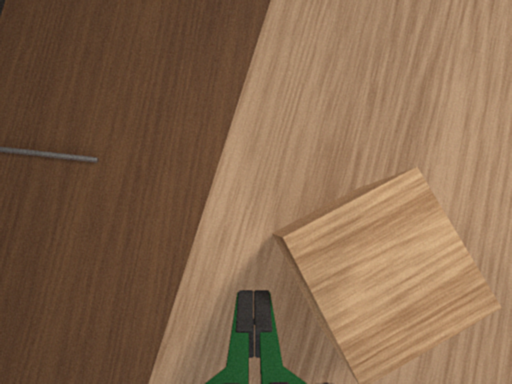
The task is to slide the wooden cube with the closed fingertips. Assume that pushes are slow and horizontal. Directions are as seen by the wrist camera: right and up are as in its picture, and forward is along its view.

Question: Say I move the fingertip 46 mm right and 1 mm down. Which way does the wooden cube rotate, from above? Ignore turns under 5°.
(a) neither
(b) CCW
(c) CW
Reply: b

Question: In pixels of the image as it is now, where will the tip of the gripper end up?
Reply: (348, 303)

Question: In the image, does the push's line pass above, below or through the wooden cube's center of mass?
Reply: Below it
